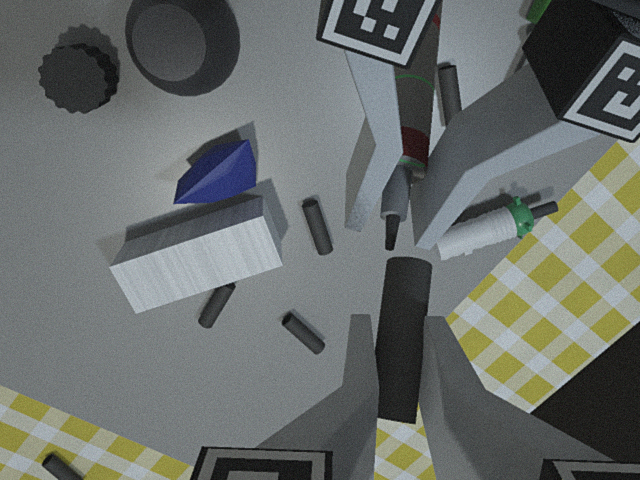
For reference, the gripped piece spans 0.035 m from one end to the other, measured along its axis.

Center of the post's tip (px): (389, 249)
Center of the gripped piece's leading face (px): (409, 262)
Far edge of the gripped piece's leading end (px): (408, 268)
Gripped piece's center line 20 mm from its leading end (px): (399, 349)
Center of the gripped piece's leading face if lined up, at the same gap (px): (387, 264)
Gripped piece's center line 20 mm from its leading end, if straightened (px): (401, 348)
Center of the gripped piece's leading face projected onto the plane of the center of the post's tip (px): (411, 247)
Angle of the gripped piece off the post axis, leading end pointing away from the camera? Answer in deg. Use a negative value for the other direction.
-6
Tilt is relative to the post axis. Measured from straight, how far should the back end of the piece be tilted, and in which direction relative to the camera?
6°, toward the camera
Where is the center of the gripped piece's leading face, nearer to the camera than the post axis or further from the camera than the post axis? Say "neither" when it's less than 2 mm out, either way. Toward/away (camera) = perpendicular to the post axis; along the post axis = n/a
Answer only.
Nearer
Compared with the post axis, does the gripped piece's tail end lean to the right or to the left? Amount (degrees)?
Left, 1 degree
